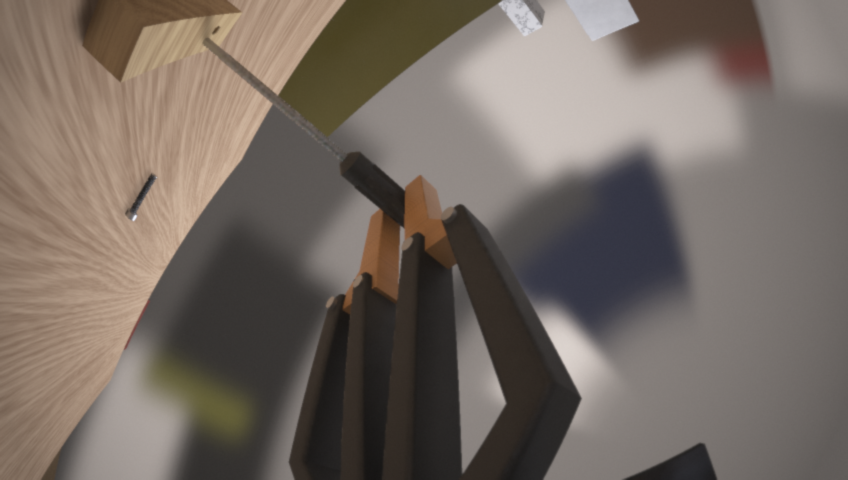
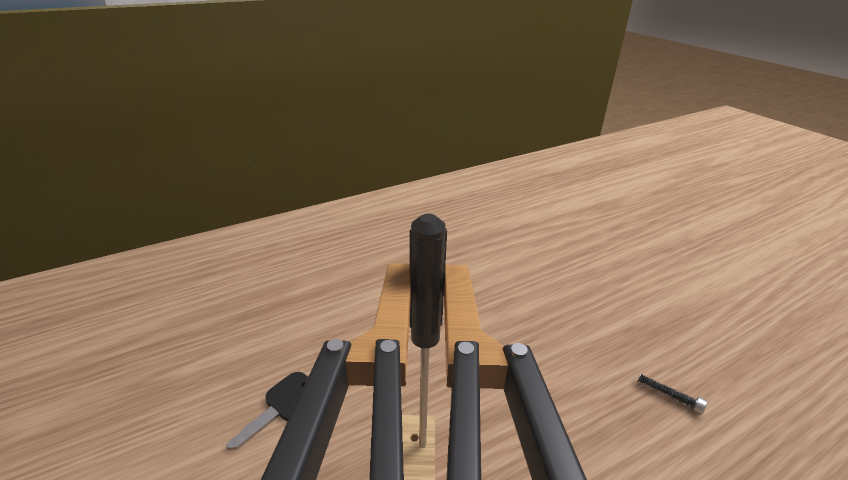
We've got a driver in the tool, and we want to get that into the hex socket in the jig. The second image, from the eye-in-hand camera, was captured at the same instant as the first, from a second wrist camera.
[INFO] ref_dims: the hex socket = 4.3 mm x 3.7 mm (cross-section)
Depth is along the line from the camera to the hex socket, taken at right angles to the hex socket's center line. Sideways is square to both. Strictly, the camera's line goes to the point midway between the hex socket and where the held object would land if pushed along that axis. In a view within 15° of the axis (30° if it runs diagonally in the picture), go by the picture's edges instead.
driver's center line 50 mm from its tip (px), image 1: (302, 122)
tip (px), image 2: (422, 445)
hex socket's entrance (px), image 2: (414, 437)
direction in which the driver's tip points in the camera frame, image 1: [-0.68, -0.57, -0.47]
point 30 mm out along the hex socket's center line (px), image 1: (272, 77)
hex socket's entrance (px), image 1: (216, 30)
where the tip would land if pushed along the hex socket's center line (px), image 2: (422, 445)
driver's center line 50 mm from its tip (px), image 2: (424, 377)
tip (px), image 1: (205, 40)
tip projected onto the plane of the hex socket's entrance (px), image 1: (204, 40)

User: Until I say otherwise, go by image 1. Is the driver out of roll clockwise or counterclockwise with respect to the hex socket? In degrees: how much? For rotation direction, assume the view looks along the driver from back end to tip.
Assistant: Hard to tell from this view: probably between 4° clockwise and 31° counterclockwise. A closer look or another angle would help.
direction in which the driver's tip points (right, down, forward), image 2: [-0.02, 0.83, 0.56]
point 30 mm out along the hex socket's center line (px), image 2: (414, 398)

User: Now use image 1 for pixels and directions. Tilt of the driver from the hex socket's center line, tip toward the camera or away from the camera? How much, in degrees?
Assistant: 0°
